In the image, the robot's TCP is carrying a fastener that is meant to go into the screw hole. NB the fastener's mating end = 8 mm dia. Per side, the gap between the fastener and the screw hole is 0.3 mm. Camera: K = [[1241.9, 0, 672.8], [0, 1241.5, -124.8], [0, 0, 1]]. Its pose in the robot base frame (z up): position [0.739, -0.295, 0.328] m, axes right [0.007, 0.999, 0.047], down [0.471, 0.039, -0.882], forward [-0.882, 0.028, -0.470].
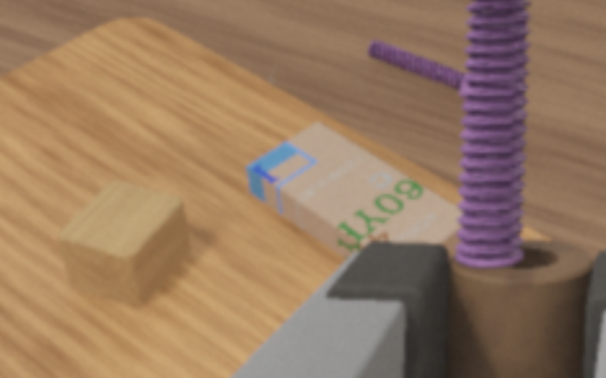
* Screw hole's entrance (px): [522, 258]
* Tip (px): [489, 259]
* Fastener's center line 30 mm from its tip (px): [499, 4]
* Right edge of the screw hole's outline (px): [559, 258]
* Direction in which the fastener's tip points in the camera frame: [-0.04, 1.00, -0.02]
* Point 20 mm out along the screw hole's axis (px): [529, 89]
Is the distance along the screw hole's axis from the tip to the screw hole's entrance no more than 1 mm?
Yes
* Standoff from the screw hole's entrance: 0 mm
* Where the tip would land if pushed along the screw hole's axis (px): [489, 260]
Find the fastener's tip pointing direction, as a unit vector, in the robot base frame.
[0.48, 0.00, -0.88]
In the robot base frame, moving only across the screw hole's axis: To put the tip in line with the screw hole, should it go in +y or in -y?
+y
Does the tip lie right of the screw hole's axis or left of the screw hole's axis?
Left
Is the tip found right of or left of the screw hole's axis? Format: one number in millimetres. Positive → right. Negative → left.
-4
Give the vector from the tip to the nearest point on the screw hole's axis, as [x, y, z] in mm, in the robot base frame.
[-1.2, 3.9, -0.6]
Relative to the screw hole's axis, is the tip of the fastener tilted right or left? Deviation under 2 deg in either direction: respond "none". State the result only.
none
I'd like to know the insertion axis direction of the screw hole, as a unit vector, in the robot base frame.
[0.48, 0.00, -0.88]
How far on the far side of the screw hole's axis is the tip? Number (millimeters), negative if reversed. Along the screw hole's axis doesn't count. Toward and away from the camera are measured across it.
-1
